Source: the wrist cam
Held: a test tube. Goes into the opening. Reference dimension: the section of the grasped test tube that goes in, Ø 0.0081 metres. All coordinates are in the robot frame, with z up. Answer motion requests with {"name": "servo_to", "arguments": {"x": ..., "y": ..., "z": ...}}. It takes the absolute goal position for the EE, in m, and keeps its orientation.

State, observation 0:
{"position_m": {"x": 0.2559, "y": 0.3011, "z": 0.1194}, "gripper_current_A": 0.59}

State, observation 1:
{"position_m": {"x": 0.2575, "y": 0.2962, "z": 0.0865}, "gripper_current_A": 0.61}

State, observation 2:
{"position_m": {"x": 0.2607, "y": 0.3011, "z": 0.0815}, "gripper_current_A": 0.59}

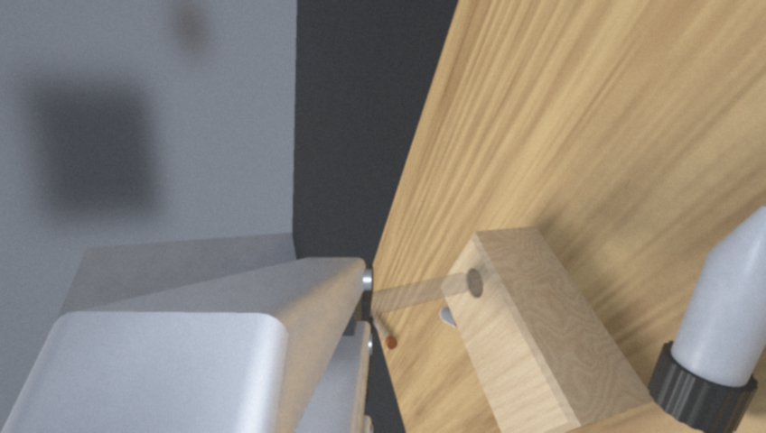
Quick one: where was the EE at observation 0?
{"x": 0.2559, "y": 0.3011, "z": 0.1194}
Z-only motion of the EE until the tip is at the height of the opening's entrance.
{"name": "servo_to", "arguments": {"x": 0.2607, "y": 0.3011, "z": 0.0813}}
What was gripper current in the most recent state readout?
0.59 A
